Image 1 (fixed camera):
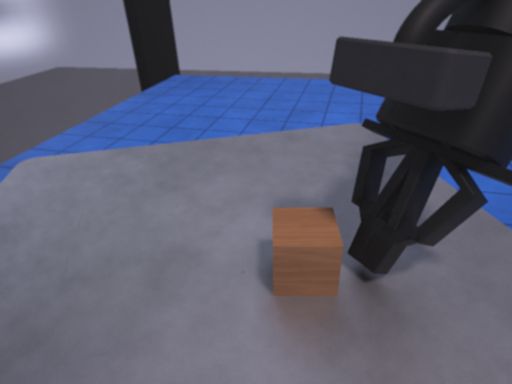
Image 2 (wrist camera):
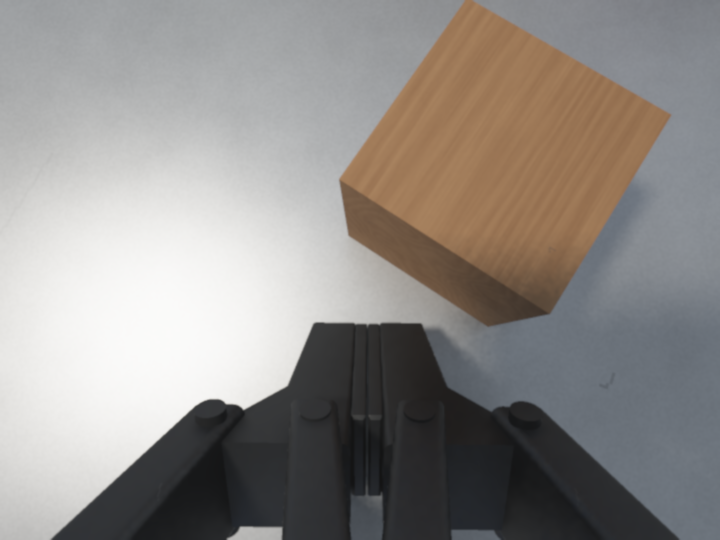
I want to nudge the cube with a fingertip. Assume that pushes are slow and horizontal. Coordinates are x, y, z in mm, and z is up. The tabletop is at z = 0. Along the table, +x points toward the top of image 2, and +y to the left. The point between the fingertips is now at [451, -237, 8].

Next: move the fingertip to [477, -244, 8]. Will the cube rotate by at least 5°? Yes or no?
Yes
